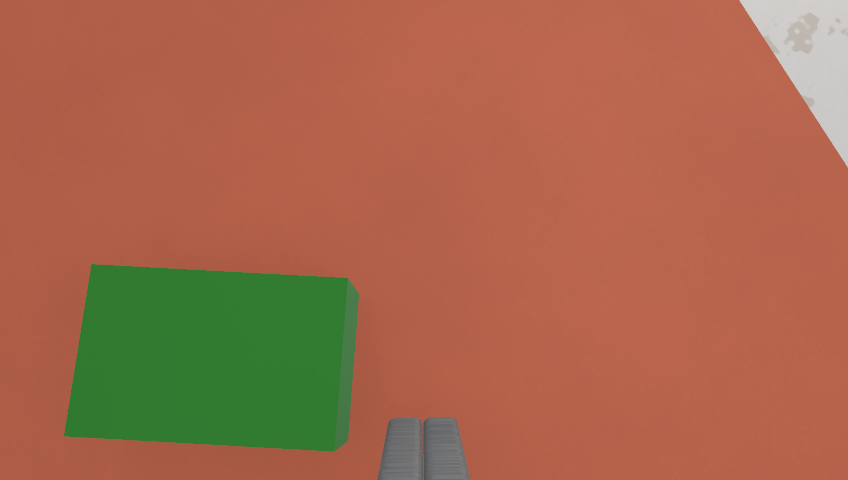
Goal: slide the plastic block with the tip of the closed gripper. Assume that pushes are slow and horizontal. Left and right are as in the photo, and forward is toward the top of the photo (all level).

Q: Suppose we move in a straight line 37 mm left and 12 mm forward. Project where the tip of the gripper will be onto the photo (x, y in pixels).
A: (238, 399)

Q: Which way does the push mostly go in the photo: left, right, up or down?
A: left

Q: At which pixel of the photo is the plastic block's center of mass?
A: (227, 357)

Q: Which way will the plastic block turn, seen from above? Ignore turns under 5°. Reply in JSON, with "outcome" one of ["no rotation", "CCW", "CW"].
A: {"outcome": "CW"}
